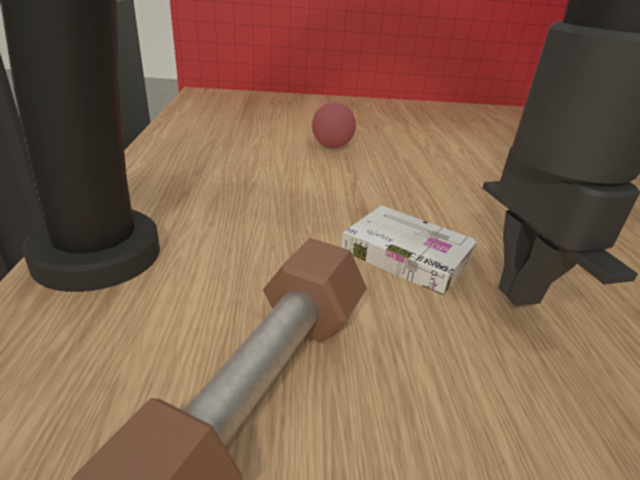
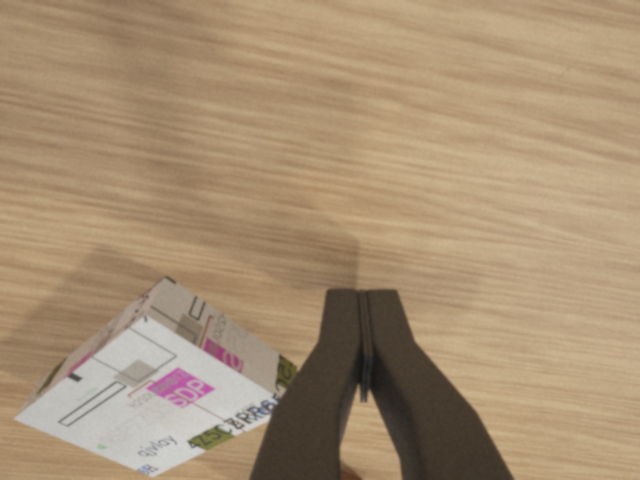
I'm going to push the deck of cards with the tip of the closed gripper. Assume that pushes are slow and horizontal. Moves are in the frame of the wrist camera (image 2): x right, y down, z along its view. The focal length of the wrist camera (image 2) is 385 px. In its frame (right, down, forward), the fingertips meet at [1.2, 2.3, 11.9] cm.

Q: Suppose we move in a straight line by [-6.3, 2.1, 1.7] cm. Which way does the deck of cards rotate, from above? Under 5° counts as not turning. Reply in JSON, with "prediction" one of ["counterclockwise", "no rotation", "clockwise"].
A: {"prediction": "counterclockwise"}
